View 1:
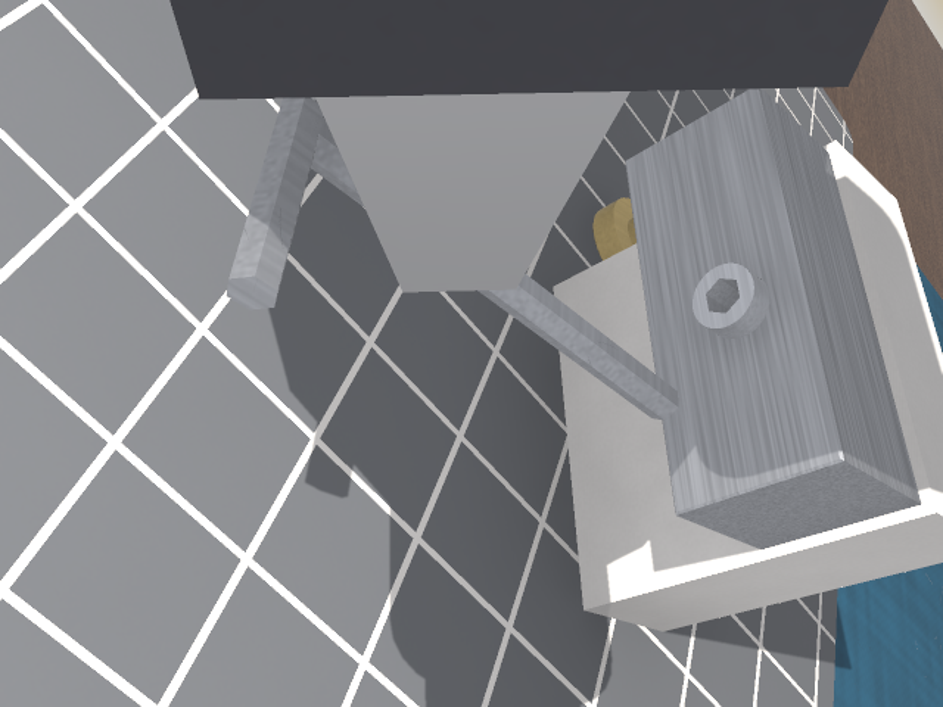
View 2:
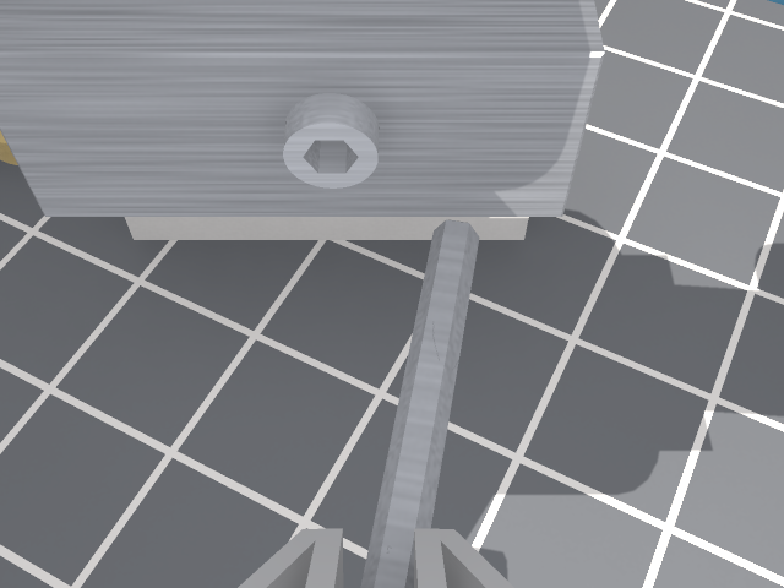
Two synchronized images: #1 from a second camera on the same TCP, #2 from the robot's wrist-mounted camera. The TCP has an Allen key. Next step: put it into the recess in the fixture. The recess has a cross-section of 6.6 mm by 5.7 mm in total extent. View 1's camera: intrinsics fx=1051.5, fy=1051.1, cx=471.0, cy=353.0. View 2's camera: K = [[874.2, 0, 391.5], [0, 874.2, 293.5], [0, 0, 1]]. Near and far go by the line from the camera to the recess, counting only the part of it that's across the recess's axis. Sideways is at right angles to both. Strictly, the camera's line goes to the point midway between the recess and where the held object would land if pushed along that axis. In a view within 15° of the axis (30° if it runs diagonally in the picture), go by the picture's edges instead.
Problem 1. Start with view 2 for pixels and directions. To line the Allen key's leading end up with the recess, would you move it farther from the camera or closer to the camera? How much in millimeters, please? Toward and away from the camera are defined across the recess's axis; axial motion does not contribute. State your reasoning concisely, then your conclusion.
View 2: tip at (456, 231), recess at (330, 157)
View 1: tip at (666, 406), recess at (722, 295)
Let g be the gap along the axis, d the offset away from view 2's camera, and s the offset to the right in view 2
s ≈ 15.6 mm
In view 2 it looks 8.5 mm out along the axis: 0.73 g + 0.68 d - 0.07 s = 8.5
In view 1 it looks 19.3 mm across the axis (down is positive): 0.8 d + 0.6 s = 19.3
Solving: g = 1.6 mm, d = 12.4 mm
Answer: Closer, 12.4 mm
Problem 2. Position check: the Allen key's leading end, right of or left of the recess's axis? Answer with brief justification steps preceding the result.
Tip at (456, 231), recess at (330, 157)
Gap along the axis ≈ 1.6 mm
Pushed straight in, it lands at (456, 222)
Its miss has a component of 125.2 px right
Scale that way ≈ 8.02 px/mm
Offset = 125.2 / 8.02 = 15.6 mm
Answer: Right
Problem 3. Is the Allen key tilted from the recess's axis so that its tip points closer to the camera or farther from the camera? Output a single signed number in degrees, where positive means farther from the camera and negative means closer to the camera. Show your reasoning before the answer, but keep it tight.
If it were straight, the Allen key would be seen about 52° from end-on
It's seen about 53° from end-on
Its rear end leans 53 - 52 = 1° farther from the camera, so its tip points closer to the camera
Answer: -1
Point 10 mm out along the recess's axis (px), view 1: (687, 272)
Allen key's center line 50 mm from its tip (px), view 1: (442, 237)
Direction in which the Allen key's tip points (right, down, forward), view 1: [0.70, 0.48, 0.54]
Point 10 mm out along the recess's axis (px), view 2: (327, 223)
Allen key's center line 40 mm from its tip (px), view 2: (401, 530)
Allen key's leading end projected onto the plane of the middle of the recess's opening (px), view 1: (671, 408)
